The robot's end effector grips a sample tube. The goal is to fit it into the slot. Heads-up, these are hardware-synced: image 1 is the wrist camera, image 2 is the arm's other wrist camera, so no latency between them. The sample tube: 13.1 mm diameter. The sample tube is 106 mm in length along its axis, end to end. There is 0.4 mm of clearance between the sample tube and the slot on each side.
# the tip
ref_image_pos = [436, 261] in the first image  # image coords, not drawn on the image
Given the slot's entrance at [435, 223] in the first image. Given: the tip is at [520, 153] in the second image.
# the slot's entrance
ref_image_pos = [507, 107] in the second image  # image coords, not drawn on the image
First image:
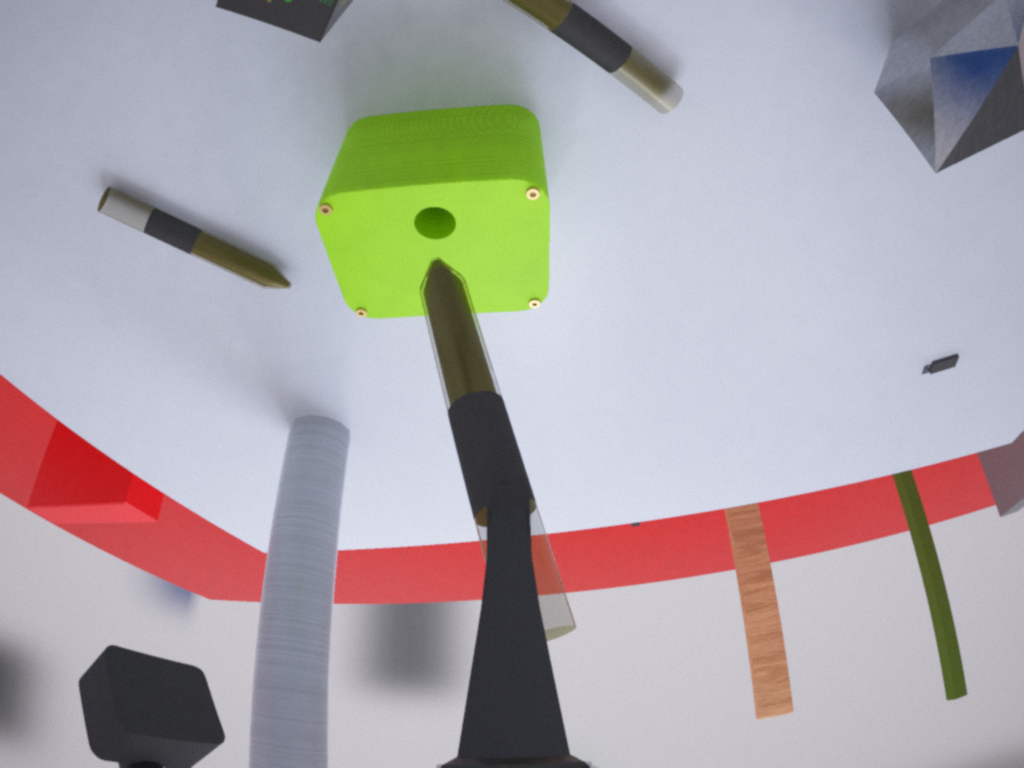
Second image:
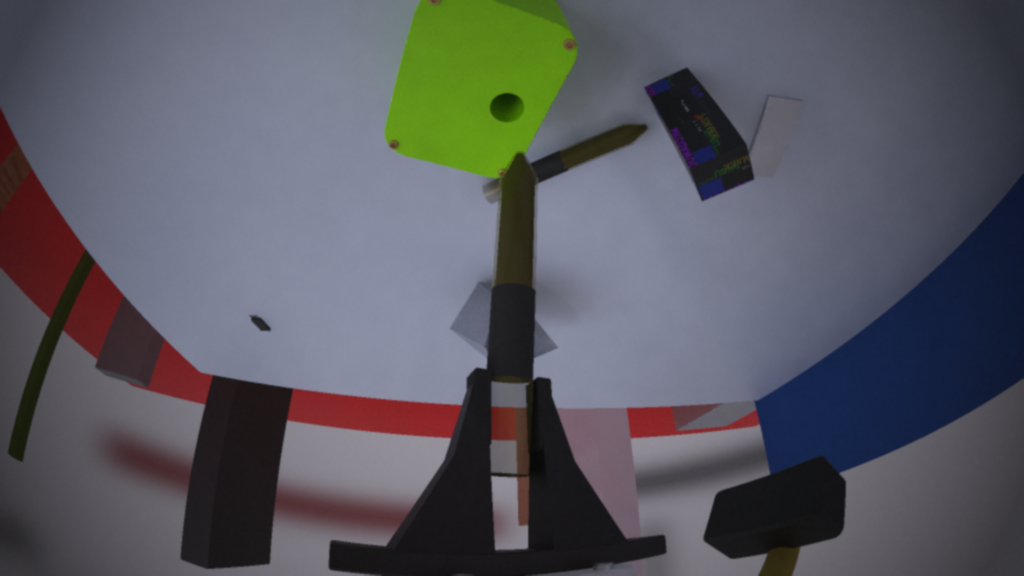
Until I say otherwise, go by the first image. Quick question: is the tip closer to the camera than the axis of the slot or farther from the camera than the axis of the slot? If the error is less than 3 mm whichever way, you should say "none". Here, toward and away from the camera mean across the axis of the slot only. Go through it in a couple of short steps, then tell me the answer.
The first image: tip at [436, 261], slot at [435, 223]
The second image: tip at [520, 153], slot at [507, 107]
Let g be the gap along the axis, d the offset away from the first image's camera, and s the offset to the right in the first image
s ≈ 1.6 mm
In the first image it looks 11.0 mm out along the axis: 0.63 g + 0.78 d - 0.01 s = 11.0
In the second image it looks 16.8 mm out along the axis: 0.49 g - 0.5 d + 0.71 s = 16.8
Solving: g = 25.4 mm, d = -6.4 mm
Answer: Closer

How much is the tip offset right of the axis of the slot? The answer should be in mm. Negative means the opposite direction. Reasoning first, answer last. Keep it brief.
Tip at [436, 261], slot at [435, 223]
Gap along the axis ≈ 25.4 mm
Pushed straight in, it lands at [441, 208]
Its miss has a component of 5.1 px right
Scale that way ≈ 3.07 px/mm
Offset = 5.1 / 3.07 = 1.7 mm
Answer: 1.7

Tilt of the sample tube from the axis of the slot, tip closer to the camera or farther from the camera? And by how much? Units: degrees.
5° farther

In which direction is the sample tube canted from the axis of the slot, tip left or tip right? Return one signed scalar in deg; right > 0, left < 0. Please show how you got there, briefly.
Tip at [436, 261]
50 mm back along its center line: [473, 398]
If it were straight, that would be at [422, 408]
The difference has a component of 49.2 px right
At about 4.31 px/mm, that's 49.2 / 4.31 = 11.4 mm
Its back end leans asin(11.4 / 50) = 13° that way, so its tip points left
Answer: -13
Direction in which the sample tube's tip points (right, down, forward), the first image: [-0.26, -0.77, 0.58]
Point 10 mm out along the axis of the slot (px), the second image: [507, 120]
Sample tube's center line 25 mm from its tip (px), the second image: [517, 211]
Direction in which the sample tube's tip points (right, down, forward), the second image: [0.05, -0.93, 0.37]
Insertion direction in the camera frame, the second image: [-0.02, -0.82, 0.57]
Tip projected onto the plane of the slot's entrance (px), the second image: [517, 118]
